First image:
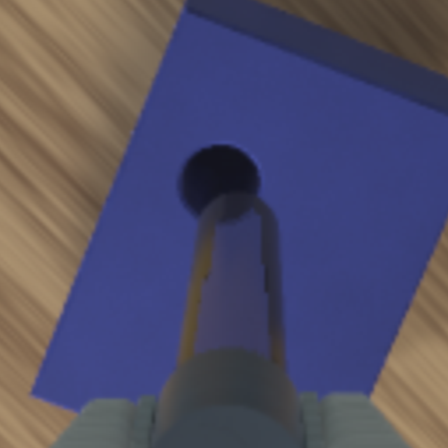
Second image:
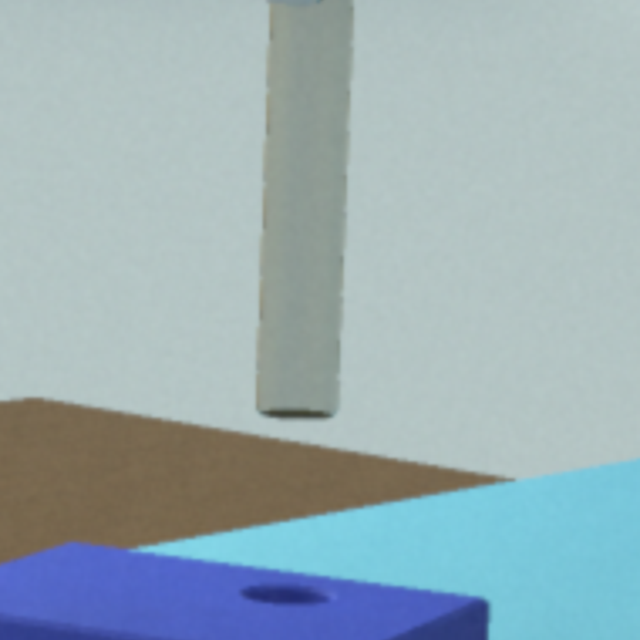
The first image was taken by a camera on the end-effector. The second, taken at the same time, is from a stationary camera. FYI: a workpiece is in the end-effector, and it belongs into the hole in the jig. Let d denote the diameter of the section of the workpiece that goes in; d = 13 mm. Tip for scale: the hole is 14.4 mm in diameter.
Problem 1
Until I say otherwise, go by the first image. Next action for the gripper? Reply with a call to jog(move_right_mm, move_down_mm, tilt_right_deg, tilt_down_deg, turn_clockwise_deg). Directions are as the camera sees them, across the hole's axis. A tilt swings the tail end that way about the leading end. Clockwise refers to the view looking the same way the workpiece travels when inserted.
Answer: jog(-3.3, 0.4, 1, 0, 0)

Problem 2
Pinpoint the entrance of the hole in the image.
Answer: (220, 184)

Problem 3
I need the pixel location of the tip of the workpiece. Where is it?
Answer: (238, 230)

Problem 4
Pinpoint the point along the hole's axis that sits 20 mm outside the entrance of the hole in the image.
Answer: (218, 215)

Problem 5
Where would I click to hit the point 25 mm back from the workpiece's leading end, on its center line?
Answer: (235, 283)

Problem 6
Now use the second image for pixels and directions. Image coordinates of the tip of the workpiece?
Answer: (296, 414)

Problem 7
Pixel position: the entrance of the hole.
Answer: (288, 594)

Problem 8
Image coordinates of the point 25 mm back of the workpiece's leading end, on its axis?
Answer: (302, 257)

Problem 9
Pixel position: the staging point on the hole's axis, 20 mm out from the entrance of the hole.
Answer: (292, 472)

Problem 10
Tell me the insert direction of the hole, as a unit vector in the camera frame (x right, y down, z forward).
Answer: [-0.02, 0.98, 0.18]

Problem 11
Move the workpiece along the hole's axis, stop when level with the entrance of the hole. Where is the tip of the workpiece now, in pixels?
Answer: (289, 598)

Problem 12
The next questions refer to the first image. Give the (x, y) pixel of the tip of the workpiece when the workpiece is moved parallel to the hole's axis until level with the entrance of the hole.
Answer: (239, 181)
